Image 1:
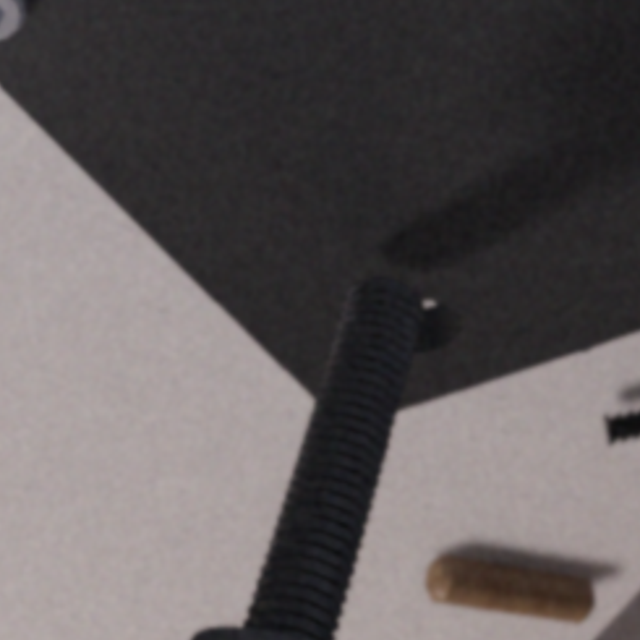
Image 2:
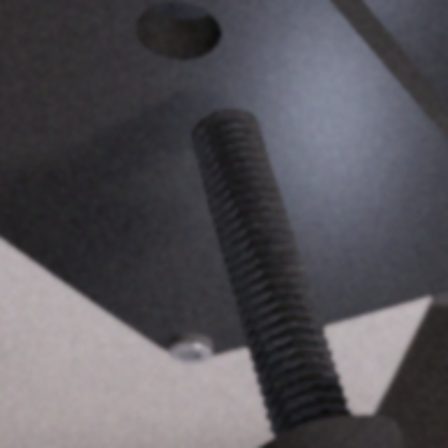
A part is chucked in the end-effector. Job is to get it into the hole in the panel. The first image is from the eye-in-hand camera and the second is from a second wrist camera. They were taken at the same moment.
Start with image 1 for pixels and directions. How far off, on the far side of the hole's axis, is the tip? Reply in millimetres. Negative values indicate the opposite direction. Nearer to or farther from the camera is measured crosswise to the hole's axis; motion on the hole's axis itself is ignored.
-11.5
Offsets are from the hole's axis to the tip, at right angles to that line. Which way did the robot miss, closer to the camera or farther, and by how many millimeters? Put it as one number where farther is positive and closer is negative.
-11.5 mm
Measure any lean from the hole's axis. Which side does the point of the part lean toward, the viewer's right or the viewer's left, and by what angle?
The viewer's right, 16°
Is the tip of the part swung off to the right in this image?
Yes.
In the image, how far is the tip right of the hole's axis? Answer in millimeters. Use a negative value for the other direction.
-3.1
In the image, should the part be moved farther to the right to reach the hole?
Yes
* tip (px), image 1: [387, 300]
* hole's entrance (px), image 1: [419, 327]
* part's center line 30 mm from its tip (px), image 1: [308, 568]
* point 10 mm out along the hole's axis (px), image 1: [425, 405]
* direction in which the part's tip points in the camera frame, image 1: [0.27, -0.71, 0.65]
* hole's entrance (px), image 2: [178, 31]
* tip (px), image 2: [224, 130]
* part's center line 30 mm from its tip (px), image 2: [293, 364]
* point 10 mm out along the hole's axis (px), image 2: [170, 104]
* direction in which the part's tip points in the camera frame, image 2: [-0.27, -0.70, 0.66]
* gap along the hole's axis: 4.8 mm
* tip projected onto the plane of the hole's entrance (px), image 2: [227, 96]
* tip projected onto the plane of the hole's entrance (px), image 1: [384, 263]
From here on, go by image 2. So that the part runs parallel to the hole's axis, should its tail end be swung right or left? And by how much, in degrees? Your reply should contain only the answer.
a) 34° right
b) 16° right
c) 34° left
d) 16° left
d
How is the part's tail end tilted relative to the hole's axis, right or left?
right
